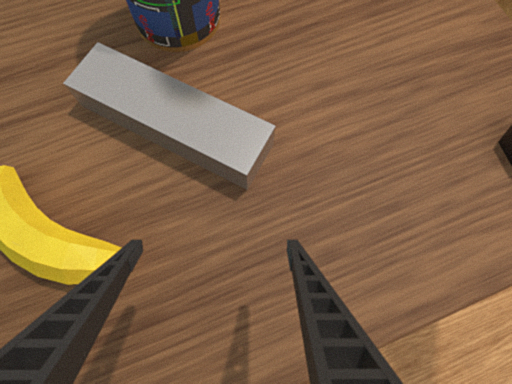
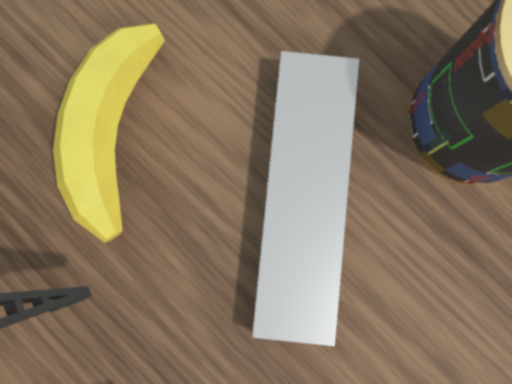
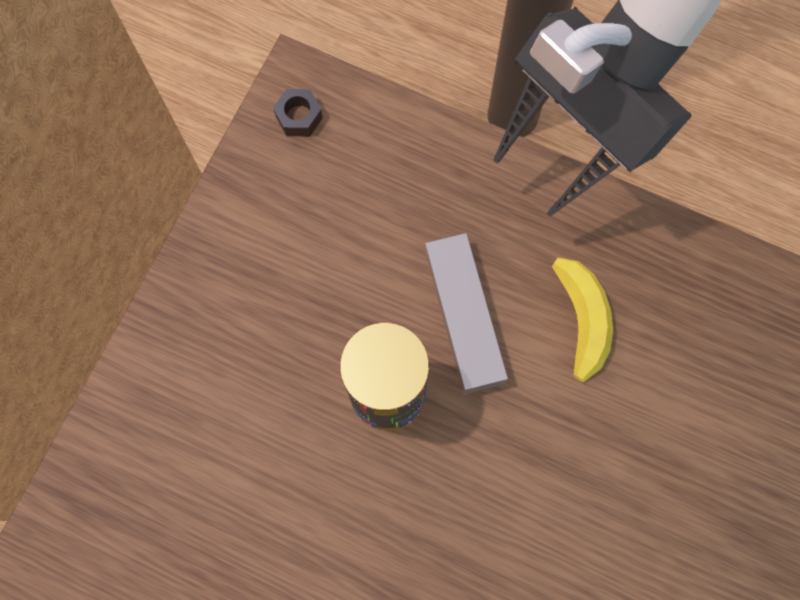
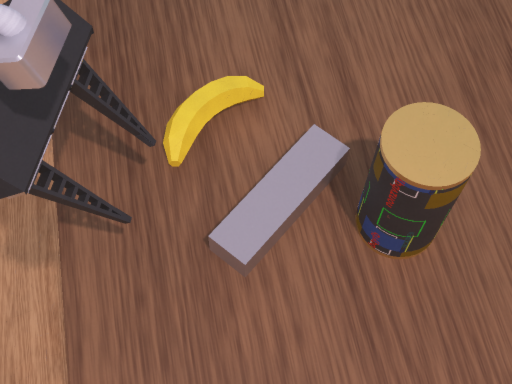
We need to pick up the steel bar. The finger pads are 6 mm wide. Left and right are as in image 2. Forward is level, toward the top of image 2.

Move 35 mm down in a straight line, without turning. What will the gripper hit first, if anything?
Nothing
